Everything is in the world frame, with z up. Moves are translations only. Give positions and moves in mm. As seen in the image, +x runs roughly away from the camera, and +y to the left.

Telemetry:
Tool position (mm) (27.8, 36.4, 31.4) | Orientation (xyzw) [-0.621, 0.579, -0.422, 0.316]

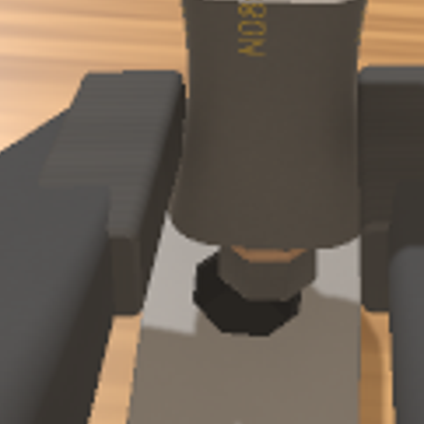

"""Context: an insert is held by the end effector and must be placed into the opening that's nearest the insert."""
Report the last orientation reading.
[-0.621, 0.579, -0.422, 0.316]
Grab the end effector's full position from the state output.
(27.8, 36.4, 31.4)
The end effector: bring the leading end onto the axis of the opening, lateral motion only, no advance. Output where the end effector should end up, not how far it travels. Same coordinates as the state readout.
(27.4, 38.2, 31.4)
